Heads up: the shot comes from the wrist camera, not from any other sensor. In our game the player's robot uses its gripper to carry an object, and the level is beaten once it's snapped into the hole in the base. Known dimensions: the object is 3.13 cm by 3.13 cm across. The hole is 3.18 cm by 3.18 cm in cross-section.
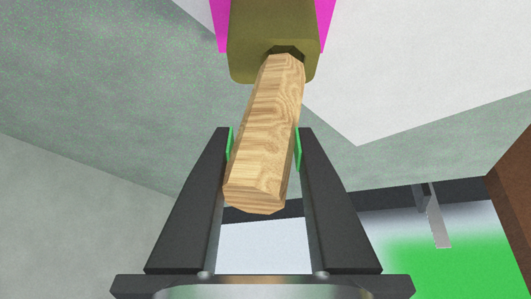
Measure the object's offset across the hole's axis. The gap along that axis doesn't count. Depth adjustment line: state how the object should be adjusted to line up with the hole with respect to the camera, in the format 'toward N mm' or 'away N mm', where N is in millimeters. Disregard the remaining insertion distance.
away 4.2 mm
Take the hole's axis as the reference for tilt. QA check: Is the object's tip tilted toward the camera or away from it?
The tip is tilted 10° away from the camera.
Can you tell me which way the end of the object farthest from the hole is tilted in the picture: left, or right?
Left
